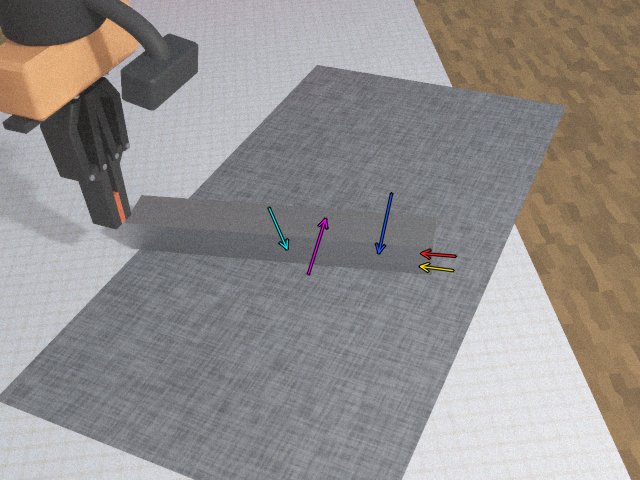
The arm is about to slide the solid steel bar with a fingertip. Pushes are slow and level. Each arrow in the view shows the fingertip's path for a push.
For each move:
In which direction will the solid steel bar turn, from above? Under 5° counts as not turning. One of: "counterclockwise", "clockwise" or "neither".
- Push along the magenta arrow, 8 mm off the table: counterclockwise
